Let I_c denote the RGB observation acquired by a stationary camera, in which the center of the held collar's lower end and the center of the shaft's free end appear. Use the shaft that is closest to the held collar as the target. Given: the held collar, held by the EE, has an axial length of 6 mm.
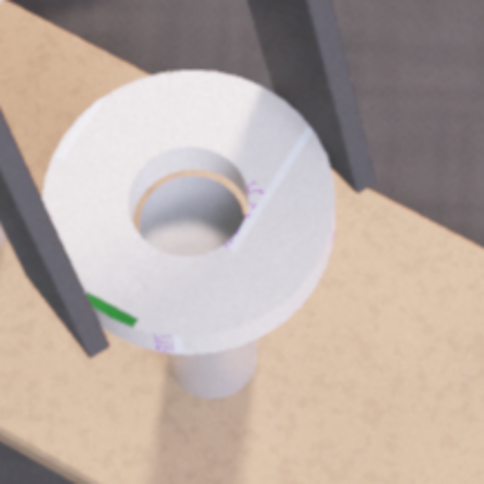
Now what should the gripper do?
It's lined up and straight, so guide it straight on.
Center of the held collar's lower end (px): (191, 222)
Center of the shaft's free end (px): (192, 223)
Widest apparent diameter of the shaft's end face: 106 px
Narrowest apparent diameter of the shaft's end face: 96 px
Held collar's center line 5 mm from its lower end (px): (188, 203)
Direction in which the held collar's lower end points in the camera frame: [0.02, 0.27, 0.96]
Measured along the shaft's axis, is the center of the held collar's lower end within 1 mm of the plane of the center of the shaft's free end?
Yes
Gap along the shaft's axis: 0 mm
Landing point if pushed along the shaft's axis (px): (192, 223)
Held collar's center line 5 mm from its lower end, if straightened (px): (189, 203)
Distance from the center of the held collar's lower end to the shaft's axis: 0 mm
